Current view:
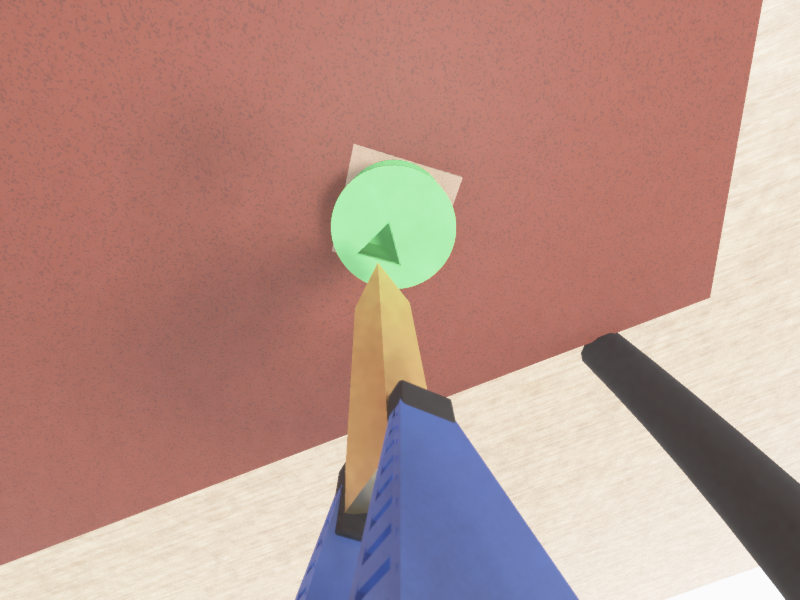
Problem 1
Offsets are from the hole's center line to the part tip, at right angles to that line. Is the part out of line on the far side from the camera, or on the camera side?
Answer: On the far side from the camera, 4.2 mm.
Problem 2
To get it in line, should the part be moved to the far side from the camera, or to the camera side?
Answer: To the camera side, 4.2 mm.
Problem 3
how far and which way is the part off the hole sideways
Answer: 2.7 mm right
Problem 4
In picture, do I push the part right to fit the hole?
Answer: No
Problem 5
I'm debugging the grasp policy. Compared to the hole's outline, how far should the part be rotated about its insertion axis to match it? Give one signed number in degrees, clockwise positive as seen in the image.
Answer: 20°
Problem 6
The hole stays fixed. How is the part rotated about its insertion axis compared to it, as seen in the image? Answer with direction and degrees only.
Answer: counterclockwise 20 degrees
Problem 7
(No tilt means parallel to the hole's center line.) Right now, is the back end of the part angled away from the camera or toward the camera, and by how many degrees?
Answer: Away from the camera, 5 degrees
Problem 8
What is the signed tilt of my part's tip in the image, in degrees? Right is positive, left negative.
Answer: -5°
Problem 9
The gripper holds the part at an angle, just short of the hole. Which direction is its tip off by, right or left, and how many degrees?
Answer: Left, 5 degrees
